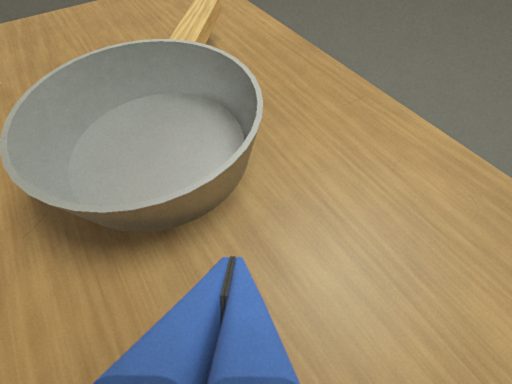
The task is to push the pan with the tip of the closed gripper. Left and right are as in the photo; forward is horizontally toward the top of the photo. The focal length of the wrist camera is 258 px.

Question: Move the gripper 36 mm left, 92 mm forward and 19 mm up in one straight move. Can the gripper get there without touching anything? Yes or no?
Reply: No

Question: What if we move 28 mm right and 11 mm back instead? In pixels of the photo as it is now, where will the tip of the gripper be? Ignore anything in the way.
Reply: [299, 301]

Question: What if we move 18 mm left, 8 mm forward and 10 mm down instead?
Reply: [197, 262]
